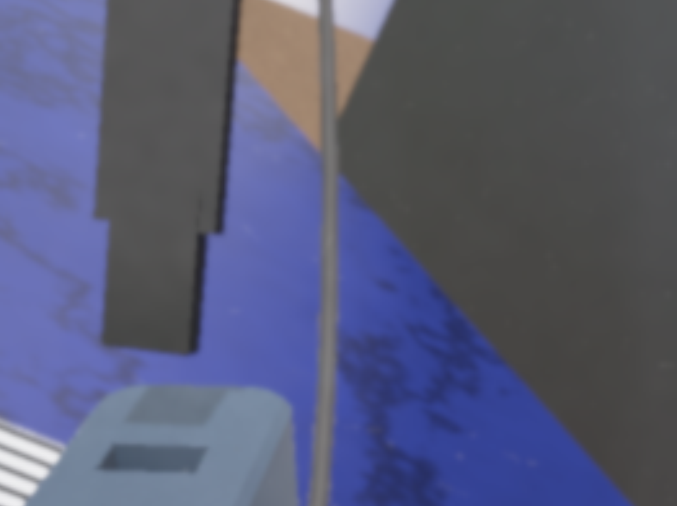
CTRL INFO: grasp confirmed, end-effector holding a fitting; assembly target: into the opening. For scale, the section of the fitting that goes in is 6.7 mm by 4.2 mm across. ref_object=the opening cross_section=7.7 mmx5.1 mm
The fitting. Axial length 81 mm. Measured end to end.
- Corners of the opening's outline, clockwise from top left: (114, 442), (209, 444), (194, 472), (95, 469)
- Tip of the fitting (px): (150, 349)
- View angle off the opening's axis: 65.9°
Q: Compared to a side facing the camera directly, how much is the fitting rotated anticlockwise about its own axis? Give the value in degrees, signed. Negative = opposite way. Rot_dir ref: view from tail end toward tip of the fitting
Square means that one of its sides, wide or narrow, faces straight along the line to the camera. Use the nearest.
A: -13.6
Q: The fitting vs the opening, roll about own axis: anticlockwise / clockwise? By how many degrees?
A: 1.0° anticlockwise
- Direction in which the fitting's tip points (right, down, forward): [-0.12, 0.97, 0.21]
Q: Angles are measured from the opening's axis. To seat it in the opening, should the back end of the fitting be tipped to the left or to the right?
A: left
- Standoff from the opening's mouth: 7.3 mm
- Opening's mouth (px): (153, 457)
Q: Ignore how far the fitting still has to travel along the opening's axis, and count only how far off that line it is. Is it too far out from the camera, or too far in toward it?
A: Too far out from the camera, 3.9 mm.
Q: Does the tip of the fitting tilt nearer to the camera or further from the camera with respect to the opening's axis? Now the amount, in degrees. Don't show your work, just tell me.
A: 15.8° nearer
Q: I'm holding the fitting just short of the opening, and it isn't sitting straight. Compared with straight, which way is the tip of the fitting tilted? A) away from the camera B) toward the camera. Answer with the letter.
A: B
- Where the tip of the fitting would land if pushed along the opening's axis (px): (161, 436)
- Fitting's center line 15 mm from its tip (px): (164, 151)
